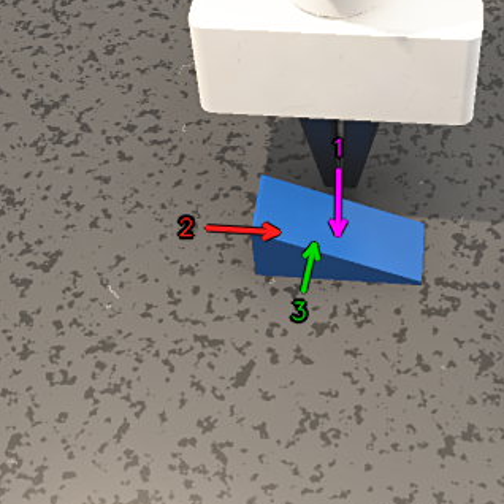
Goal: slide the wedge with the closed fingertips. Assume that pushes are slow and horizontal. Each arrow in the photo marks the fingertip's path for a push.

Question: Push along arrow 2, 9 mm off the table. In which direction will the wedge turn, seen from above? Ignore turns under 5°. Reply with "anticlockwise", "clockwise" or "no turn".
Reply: no turn
